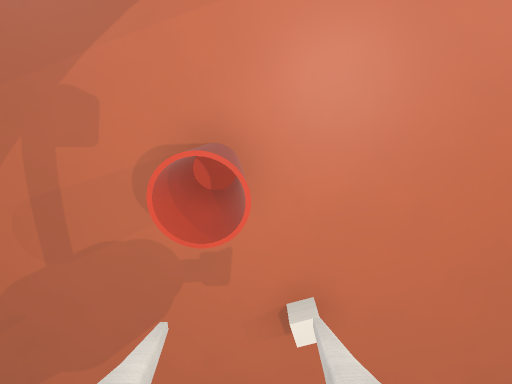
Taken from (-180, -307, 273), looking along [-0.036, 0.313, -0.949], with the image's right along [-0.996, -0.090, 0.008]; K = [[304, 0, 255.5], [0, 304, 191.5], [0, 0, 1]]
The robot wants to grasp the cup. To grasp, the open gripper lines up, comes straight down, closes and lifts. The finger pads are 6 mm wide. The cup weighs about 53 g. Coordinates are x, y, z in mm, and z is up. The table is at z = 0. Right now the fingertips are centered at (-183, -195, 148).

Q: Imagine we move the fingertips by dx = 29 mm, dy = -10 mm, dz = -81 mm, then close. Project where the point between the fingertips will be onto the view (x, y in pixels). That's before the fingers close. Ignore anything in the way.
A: (207, 230)

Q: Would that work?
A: No.

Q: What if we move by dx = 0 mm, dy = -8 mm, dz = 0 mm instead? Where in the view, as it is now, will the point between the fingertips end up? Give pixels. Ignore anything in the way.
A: (241, 310)

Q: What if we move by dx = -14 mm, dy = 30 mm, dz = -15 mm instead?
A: (261, 348)

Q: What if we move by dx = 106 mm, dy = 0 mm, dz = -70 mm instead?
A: (95, 241)

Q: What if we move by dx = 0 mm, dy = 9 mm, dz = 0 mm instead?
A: (239, 338)

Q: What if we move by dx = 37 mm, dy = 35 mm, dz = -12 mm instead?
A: (171, 353)

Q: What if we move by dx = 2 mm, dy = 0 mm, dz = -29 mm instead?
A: (238, 288)

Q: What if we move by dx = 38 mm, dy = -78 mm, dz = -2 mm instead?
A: (164, 165)

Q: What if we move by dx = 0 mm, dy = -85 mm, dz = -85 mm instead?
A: (254, 131)
